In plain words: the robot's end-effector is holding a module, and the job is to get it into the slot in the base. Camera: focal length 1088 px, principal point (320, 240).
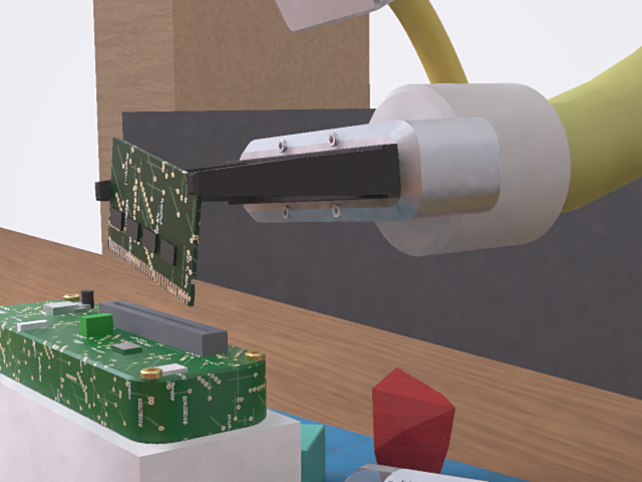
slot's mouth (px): (158, 315)
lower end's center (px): (147, 275)
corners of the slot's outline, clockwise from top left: (112, 303), (118, 302), (211, 330), (204, 331)
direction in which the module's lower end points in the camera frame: [-0.10, 0.96, 0.26]
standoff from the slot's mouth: 14.3 mm
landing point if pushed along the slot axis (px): (149, 317)
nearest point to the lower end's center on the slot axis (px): (157, 274)
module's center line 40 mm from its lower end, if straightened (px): (144, 155)

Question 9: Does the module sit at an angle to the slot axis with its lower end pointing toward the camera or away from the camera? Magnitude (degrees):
away, 9 degrees

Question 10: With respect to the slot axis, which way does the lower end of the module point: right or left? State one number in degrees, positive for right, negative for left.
-5

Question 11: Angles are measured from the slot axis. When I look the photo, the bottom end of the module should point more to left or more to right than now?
right

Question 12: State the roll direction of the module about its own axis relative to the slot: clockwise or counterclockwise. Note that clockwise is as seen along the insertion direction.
clockwise
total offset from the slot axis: 3.5 mm
